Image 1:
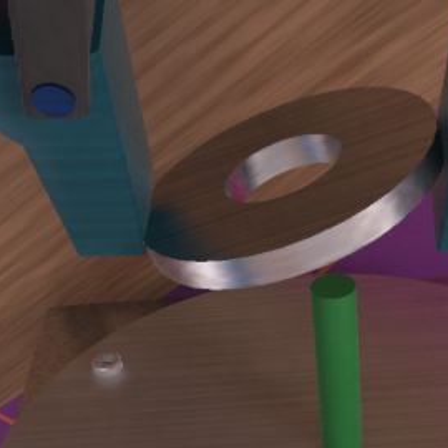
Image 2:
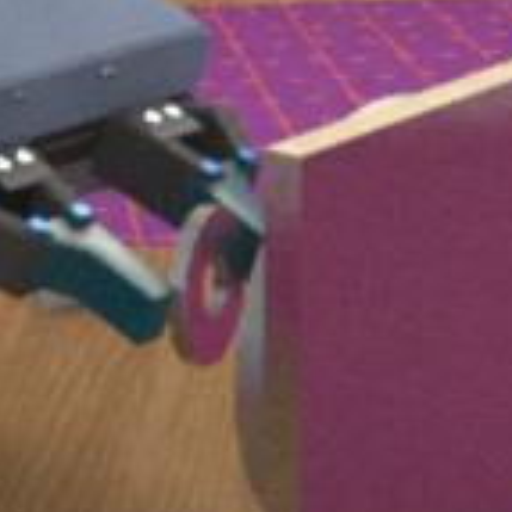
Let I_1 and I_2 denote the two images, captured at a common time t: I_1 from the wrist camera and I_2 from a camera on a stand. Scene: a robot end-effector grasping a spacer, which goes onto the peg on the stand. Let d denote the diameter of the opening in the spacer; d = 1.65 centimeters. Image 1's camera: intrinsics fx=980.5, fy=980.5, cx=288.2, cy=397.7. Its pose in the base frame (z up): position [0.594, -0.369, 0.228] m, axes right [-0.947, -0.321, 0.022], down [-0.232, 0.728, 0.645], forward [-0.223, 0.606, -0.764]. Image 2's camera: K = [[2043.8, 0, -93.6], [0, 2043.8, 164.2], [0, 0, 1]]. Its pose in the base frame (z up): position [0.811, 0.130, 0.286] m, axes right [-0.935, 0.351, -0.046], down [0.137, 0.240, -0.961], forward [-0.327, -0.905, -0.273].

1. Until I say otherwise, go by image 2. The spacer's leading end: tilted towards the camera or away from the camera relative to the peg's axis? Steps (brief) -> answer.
Leading end at [216, 286]
10 mm back along its center line: [180, 282]
If it were straight, that would be at [185, 278]
The difference has a component of 5.5 px towards the camera
At about 2.32 px/mm, that's 5.5 / 2.32 = 2.4 mm
Its rear end leans asin(2.4 / 10) = 14° that way, so its leading end points away from the camera
So: away

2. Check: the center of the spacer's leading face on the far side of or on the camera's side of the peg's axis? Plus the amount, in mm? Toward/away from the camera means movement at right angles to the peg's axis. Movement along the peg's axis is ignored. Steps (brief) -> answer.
Image 2: leading end at [216, 286], peg at [280, 304]
Image 1: leading end at [293, 195], peg at [333, 285]
Let g be the gap along the axis, d the offset away from image 2's camera, and s the offset downward in image 2
s ≈ -0.1 mm
In image 2 it looks 16.6 mm out along the axis: 0.83 g - 0.56 d = 16.6
In image 1 it looks -4.6 mm across the axis (right is positive): 0.9 d - 0.43 s = -4.6
Solving: g = 16.5 mm, d = -5.2 mm
So: camera's side, 5.2 mm
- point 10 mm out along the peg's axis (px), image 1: [329, 226]
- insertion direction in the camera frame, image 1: [0.08, 0.76, 0.64]
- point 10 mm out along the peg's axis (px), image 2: [248, 295]
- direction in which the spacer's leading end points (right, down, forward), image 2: [0.86, 0.08, -0.51]
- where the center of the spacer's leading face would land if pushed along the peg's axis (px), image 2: [268, 300]
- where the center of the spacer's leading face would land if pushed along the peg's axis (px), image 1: [301, 296]

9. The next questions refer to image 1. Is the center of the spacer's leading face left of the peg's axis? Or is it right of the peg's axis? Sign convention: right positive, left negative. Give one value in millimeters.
-4.7

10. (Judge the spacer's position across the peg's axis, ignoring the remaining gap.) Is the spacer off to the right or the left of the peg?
It's off to the left.

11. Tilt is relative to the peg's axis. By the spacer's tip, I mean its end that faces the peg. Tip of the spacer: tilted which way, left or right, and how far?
16° to the right

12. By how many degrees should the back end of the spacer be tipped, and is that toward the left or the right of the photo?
16°, toward the right.
